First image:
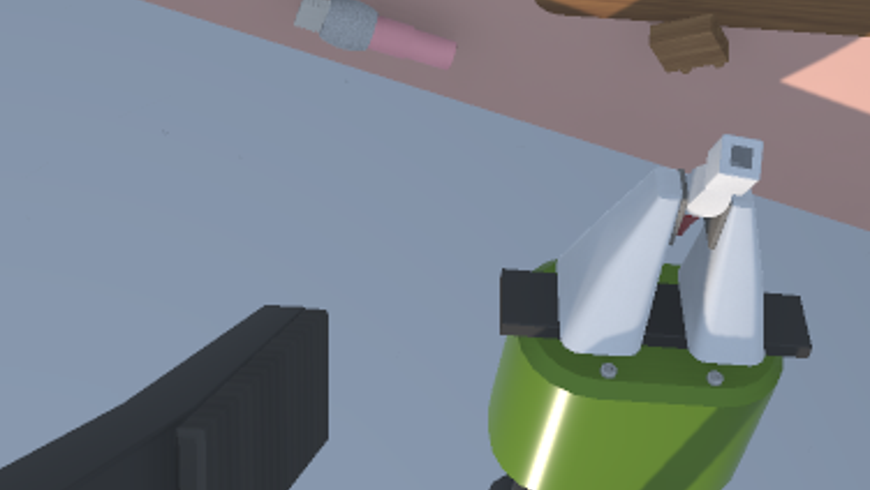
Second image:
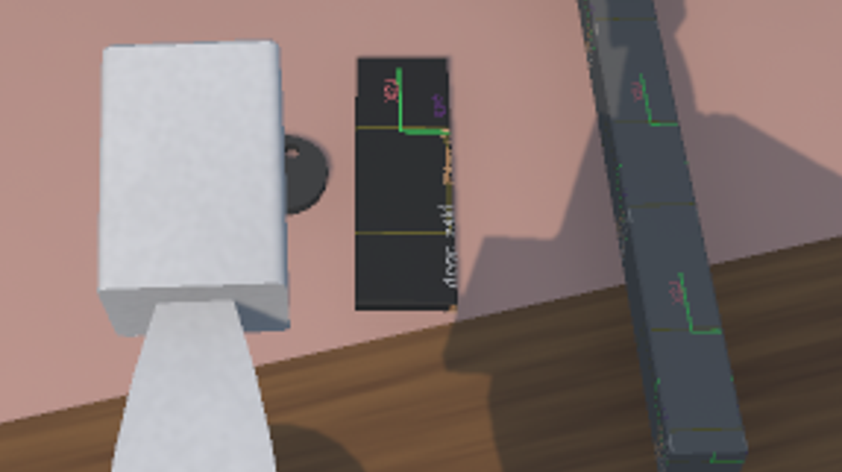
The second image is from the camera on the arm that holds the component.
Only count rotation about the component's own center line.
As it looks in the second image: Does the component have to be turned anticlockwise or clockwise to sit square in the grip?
clockwise
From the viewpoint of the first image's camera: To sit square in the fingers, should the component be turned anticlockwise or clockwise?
anticlockwise
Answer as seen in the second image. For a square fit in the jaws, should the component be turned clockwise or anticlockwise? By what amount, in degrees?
clockwise, 4.2°
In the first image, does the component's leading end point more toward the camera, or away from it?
toward
